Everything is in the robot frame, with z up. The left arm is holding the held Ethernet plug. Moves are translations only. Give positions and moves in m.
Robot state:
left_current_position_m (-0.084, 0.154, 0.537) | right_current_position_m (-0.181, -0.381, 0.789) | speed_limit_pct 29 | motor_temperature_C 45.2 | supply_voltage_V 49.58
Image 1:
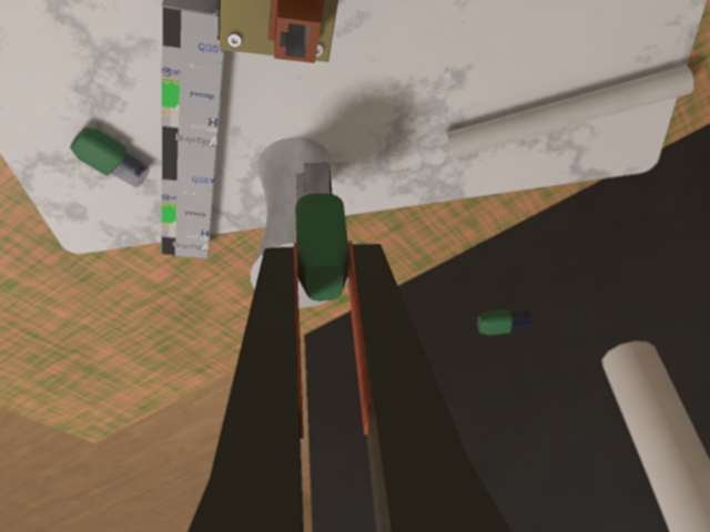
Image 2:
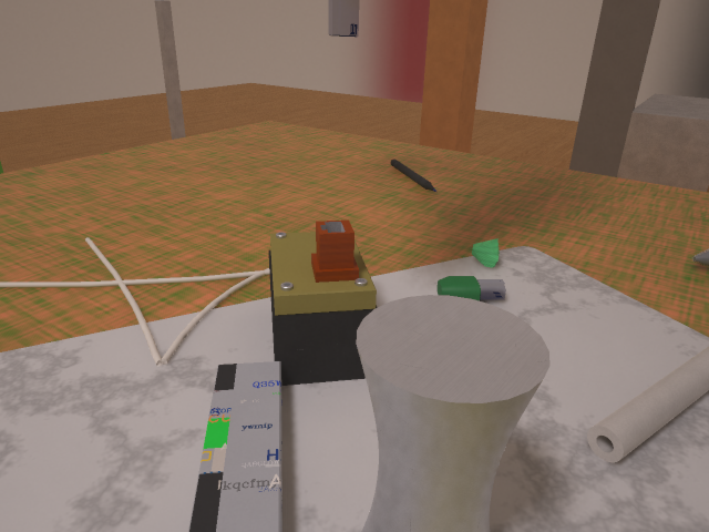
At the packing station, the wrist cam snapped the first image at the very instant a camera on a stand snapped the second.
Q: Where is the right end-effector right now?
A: (-0.181, -0.381, 0.789)
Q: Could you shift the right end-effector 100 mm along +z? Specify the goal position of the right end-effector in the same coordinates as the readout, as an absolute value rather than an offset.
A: (-0.181, -0.381, 0.889)
